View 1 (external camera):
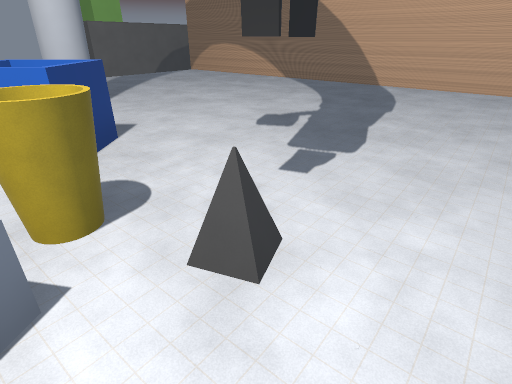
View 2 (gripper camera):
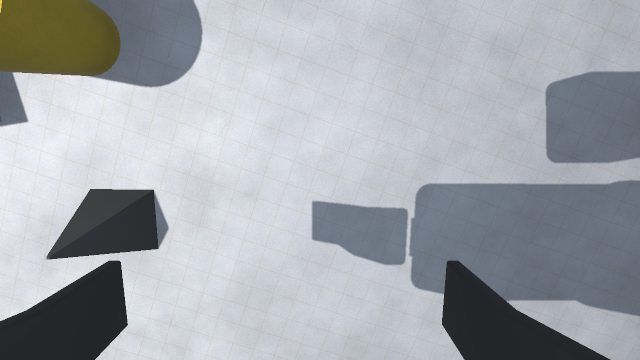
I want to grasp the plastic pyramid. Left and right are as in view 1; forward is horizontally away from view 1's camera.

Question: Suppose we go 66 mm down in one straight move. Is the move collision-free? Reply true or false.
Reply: true
